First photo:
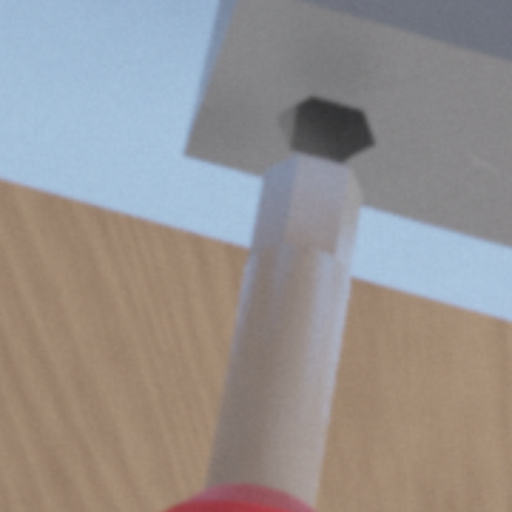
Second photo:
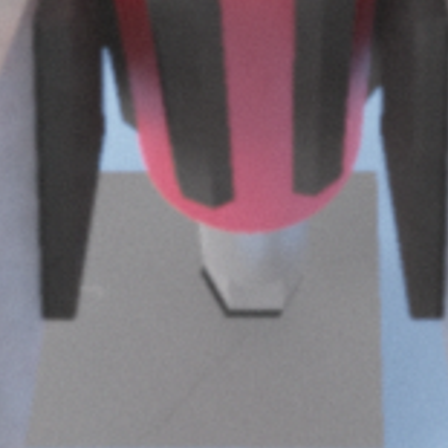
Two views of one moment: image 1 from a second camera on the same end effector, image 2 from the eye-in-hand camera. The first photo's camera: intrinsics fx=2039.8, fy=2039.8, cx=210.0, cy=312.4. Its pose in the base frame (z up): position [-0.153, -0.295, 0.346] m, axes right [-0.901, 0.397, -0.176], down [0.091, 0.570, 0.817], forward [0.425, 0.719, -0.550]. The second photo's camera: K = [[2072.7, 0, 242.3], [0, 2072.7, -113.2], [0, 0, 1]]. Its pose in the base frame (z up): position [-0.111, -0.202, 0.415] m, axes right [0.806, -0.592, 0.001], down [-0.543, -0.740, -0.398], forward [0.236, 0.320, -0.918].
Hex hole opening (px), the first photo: [325, 130]
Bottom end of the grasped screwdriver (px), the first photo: [314, 178]
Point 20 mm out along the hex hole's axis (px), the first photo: [291, 311]
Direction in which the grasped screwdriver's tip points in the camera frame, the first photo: [0.17, -0.85, 0.50]
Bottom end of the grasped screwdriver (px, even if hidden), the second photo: [256, 266]
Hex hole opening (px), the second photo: [252, 272]
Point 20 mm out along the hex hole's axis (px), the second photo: [253, 216]
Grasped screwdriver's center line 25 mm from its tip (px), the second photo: [252, 173]
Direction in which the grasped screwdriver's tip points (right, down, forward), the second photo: [0.02, 0.45, 0.89]
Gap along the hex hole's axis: 6.4 mm
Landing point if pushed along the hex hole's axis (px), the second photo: [256, 283]
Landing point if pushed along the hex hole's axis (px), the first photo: [325, 123]
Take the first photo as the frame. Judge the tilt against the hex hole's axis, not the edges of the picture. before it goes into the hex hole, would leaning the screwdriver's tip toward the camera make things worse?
yes
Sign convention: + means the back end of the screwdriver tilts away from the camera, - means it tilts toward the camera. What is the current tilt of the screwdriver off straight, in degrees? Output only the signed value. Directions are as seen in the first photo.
+3
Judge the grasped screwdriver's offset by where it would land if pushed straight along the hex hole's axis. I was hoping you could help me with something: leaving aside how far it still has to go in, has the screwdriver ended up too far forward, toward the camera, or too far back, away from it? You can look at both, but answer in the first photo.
forward
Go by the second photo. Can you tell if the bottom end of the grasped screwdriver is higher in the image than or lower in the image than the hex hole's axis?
Lower
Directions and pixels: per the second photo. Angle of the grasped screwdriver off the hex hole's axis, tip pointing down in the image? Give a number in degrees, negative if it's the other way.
3
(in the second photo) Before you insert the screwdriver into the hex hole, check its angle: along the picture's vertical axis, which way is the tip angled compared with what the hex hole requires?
Down
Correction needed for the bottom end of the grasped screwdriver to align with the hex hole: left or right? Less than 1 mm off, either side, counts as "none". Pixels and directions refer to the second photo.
none
